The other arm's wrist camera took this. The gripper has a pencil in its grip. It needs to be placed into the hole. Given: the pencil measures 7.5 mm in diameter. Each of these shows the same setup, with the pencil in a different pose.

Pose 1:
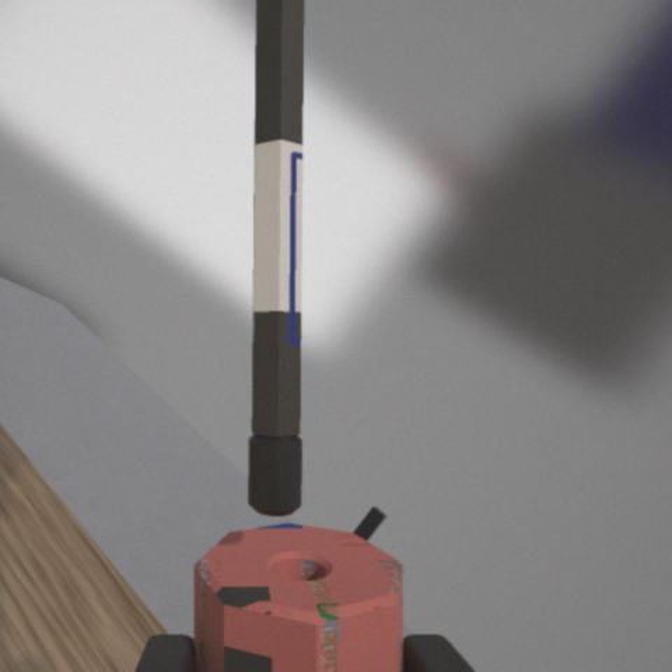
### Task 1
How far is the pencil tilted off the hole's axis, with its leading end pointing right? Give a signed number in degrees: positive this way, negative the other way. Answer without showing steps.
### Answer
0

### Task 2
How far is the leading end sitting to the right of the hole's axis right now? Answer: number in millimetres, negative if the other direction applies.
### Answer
-3

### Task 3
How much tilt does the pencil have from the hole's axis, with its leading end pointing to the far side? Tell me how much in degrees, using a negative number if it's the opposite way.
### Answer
-2

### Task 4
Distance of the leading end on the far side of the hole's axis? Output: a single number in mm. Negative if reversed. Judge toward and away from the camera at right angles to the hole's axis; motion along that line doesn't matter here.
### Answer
-3
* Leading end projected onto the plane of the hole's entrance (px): [274, 573]

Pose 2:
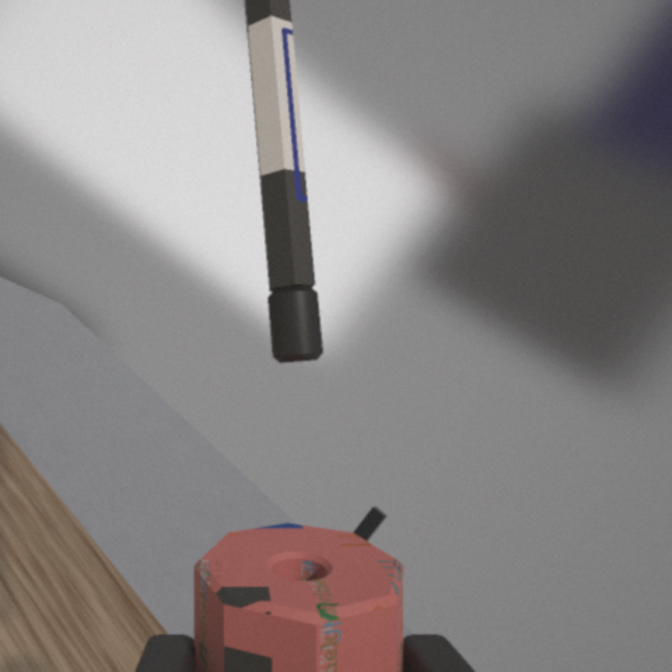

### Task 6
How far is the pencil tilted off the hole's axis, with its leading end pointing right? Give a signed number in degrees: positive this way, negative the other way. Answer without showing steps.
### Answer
+5

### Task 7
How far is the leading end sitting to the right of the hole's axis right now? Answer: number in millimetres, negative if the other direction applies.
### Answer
0

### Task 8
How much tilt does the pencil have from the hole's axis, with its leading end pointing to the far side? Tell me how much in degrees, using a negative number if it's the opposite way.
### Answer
-4

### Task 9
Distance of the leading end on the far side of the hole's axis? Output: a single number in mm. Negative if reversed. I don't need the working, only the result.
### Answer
+2
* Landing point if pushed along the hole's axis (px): [297, 559]

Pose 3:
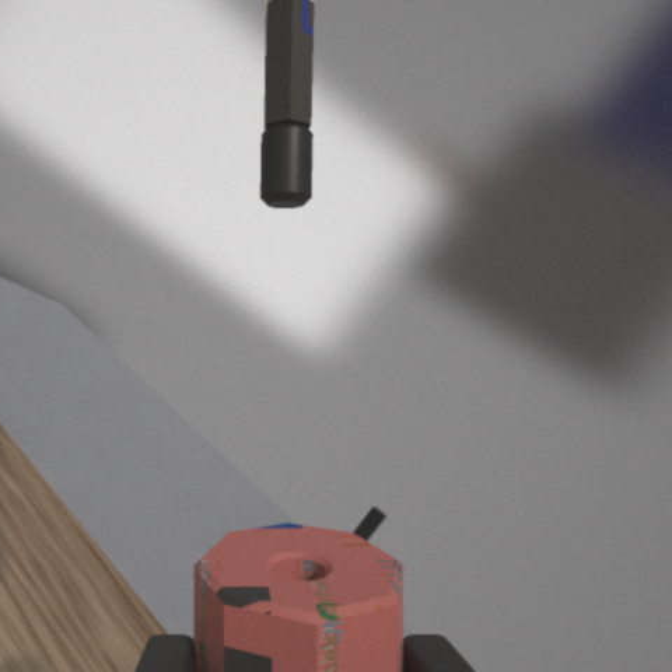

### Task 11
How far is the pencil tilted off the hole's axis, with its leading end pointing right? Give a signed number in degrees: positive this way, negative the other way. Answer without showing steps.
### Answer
-1

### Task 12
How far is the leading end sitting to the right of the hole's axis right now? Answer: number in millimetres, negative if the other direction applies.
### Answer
-2

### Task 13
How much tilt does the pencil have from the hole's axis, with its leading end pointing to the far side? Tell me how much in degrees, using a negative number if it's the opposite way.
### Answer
+1

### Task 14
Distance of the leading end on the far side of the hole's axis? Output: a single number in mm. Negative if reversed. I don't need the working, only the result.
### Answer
+1
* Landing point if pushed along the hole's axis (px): [284, 561]
